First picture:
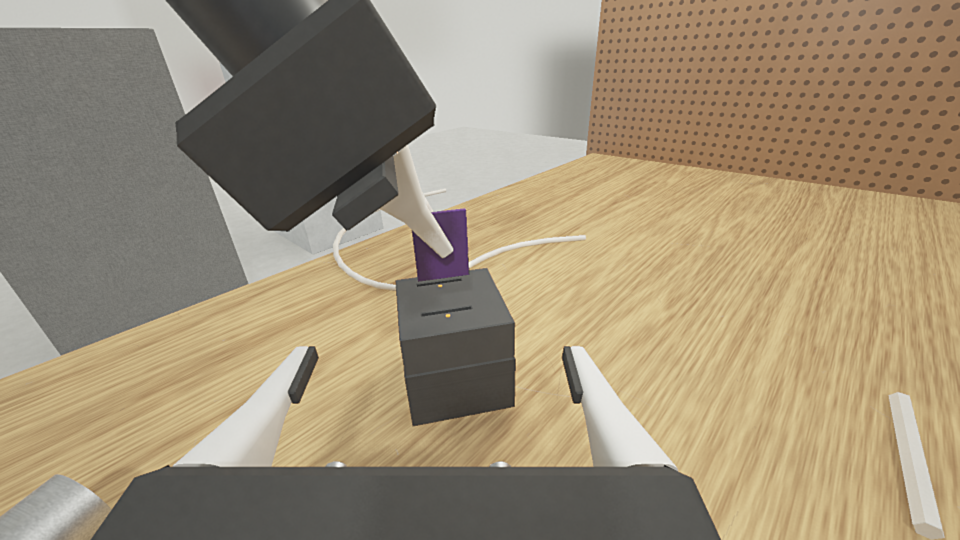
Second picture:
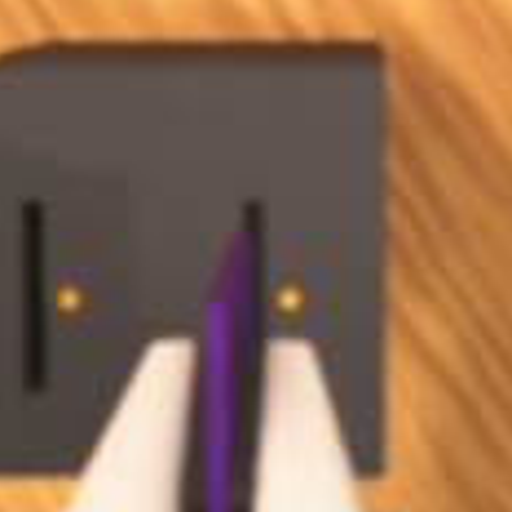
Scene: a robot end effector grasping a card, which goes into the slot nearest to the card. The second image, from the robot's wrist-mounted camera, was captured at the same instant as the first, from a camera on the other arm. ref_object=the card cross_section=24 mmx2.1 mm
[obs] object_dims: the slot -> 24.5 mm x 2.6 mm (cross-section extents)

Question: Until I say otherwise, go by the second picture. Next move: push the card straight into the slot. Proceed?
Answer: Yes. It's lined up and straight, so push it straight in.
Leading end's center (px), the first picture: [443, 277]
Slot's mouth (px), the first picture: [446, 310]
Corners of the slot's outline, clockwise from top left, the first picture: [421, 313], [470, 305], [471, 308], [421, 316]
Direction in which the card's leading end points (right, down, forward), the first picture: [0.04, 0.87, 0.49]
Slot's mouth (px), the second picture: [254, 298]
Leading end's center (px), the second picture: [242, 338]
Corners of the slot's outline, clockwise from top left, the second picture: [243, 203], [264, 203], [265, 393], [244, 393]
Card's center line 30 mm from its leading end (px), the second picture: [219, 428]
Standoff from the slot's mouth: 19 mm
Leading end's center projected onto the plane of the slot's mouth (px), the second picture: [253, 298]
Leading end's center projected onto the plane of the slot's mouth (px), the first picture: [446, 310]
